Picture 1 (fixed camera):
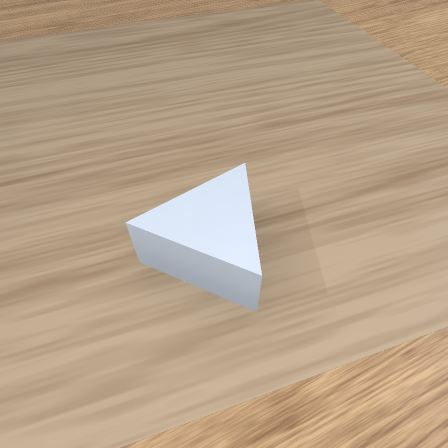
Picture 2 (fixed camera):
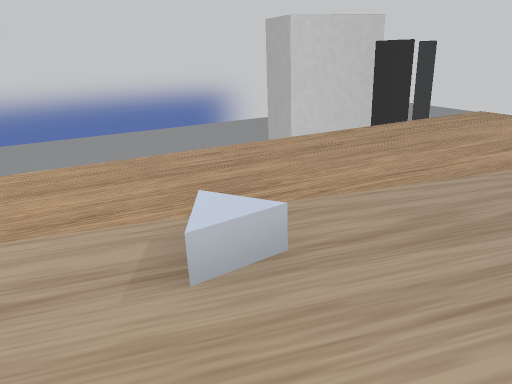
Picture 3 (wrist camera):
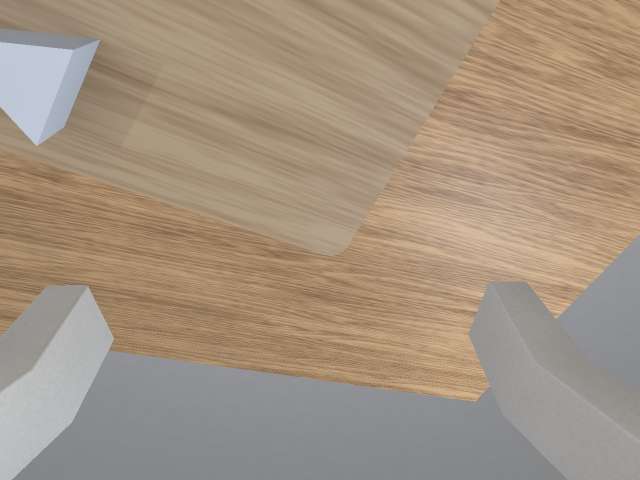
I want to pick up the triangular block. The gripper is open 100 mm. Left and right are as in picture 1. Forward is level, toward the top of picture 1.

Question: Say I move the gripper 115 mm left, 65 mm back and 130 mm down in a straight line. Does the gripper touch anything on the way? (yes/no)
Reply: no
